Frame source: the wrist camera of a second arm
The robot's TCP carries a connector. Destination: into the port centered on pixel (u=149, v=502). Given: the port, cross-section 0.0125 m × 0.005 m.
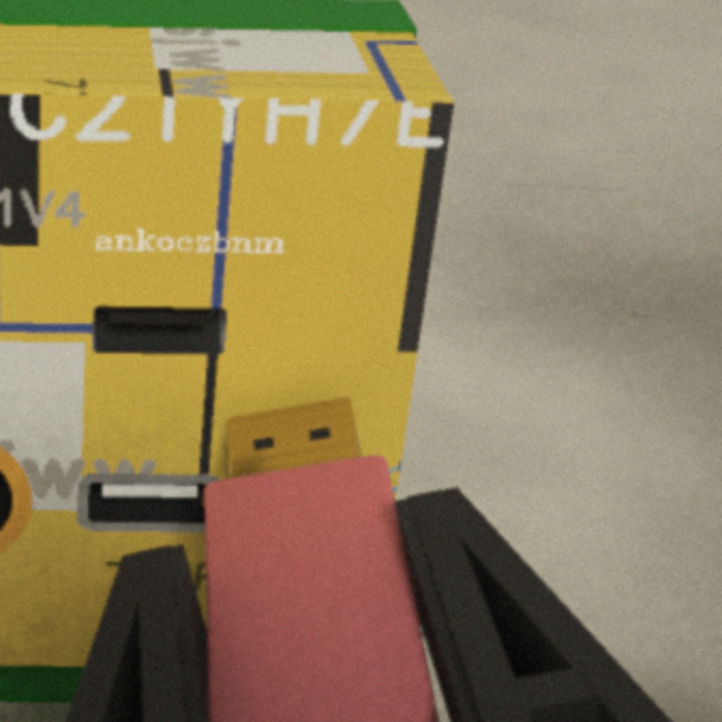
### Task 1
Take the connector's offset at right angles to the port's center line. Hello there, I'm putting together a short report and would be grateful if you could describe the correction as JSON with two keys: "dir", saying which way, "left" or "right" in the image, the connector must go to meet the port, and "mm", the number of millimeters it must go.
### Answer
{"dir": "left", "mm": 15.1}

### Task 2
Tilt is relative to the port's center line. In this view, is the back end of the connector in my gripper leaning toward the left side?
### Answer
Yes

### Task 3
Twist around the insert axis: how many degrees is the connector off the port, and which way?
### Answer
15°, counterclockwise

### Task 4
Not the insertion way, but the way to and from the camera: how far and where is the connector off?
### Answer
8.0 mm too close to the camera

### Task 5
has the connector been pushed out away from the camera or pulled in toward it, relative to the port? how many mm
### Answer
pulled in toward the camera, 8.0 mm

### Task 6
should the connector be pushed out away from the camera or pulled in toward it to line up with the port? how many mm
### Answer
pushed out away from the camera, 8.0 mm
